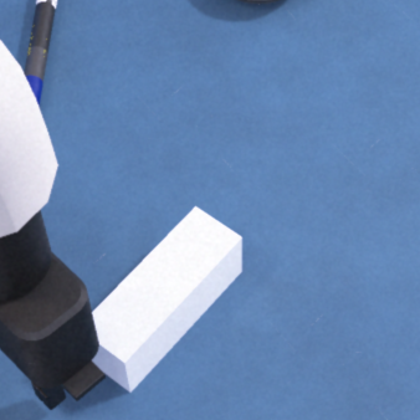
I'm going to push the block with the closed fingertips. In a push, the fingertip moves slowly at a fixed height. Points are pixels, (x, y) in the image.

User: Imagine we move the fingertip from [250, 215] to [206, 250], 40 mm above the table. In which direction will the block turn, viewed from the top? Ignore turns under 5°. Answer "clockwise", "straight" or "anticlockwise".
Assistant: straight
